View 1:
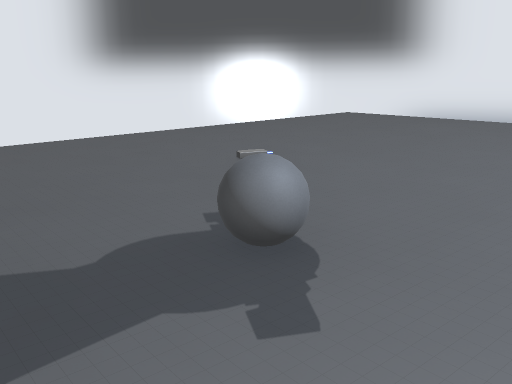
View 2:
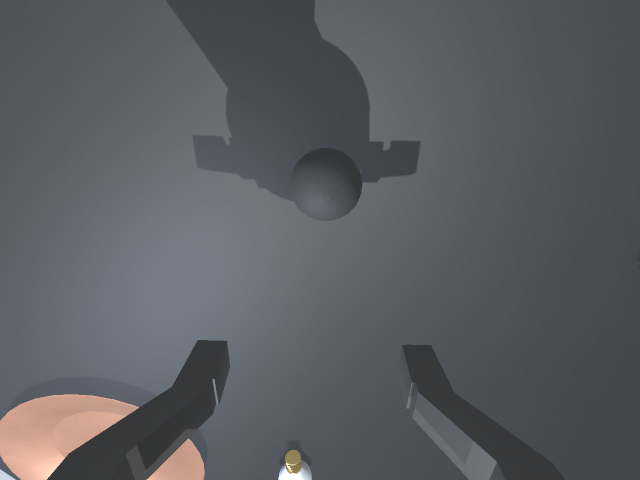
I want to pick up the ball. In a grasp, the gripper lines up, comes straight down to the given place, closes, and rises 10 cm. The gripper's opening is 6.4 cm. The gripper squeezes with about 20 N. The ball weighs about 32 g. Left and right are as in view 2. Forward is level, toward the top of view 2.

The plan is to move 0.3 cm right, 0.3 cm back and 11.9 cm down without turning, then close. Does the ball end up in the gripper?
No

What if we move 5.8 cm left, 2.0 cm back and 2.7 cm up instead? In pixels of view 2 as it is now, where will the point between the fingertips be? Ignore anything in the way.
(142, 457)

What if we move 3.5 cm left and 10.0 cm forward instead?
(169, 55)

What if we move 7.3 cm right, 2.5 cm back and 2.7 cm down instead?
(470, 351)

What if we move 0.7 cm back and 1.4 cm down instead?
(315, 342)

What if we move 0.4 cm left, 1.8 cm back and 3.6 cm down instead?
(308, 327)

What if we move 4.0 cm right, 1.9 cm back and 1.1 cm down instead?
(408, 369)

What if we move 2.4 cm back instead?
(314, 399)
